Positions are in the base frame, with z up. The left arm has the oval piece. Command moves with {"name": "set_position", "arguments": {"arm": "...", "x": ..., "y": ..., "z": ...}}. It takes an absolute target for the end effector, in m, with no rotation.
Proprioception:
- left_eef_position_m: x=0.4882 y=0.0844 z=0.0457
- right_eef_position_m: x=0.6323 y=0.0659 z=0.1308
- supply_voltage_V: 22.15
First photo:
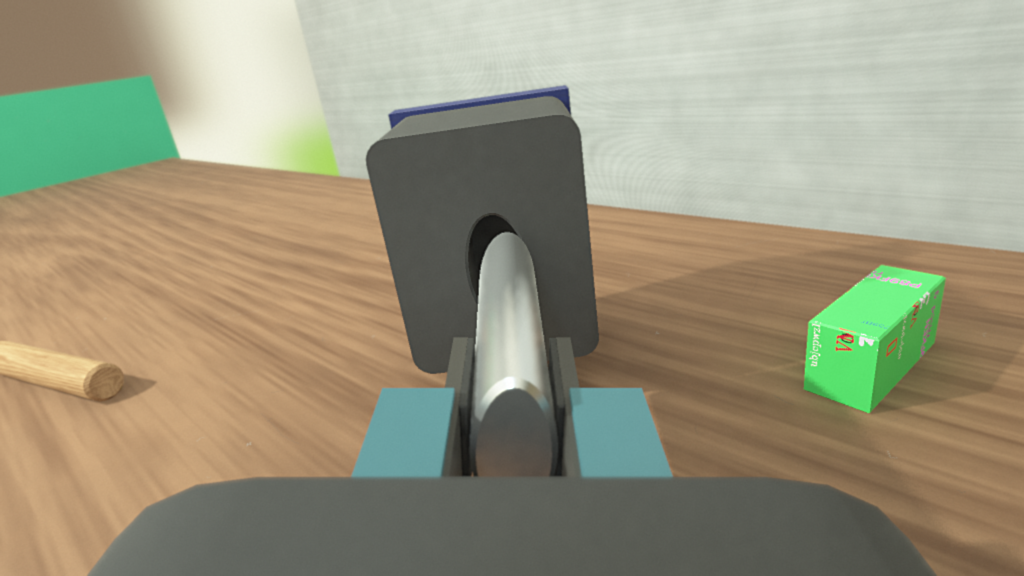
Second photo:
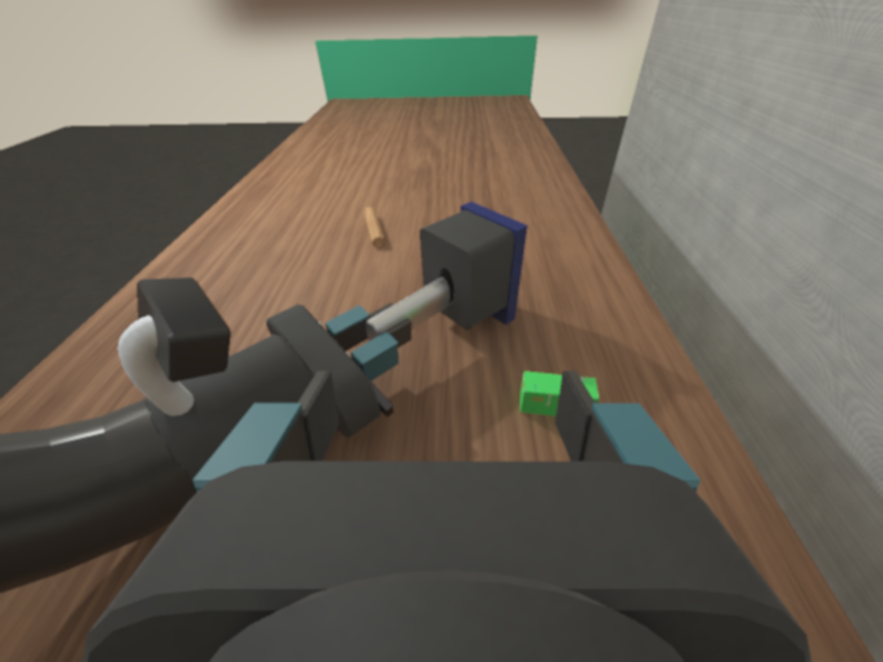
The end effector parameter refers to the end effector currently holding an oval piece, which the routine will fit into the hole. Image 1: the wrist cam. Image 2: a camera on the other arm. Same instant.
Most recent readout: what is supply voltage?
22.15 V

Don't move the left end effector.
{"name": "set_position", "arguments": {"arm": "left", "x": 0.4882, "y": 0.0844, "z": 0.0457}}
